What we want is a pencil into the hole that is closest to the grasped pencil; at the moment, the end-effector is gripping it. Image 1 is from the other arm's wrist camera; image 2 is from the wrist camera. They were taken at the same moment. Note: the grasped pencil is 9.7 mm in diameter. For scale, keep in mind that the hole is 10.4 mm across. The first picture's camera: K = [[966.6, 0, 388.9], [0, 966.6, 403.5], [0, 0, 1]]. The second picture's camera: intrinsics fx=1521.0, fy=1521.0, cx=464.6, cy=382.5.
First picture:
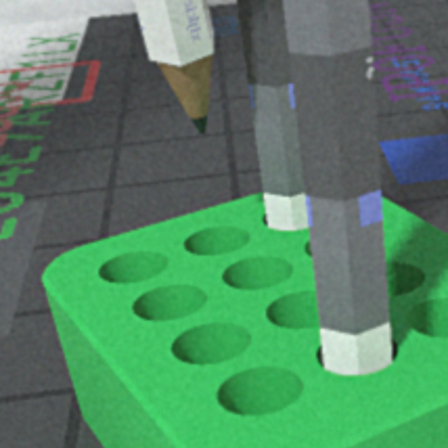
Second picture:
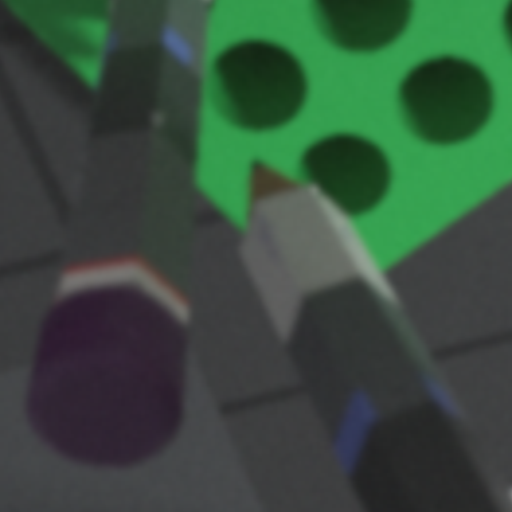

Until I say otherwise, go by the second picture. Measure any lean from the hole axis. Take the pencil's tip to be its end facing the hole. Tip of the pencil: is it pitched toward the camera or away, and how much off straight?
Away, 2°

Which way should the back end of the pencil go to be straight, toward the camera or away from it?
Away from the camera, by 2°.

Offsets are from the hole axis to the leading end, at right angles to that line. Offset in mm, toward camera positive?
0.6 mm

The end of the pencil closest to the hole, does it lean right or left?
It leans left.
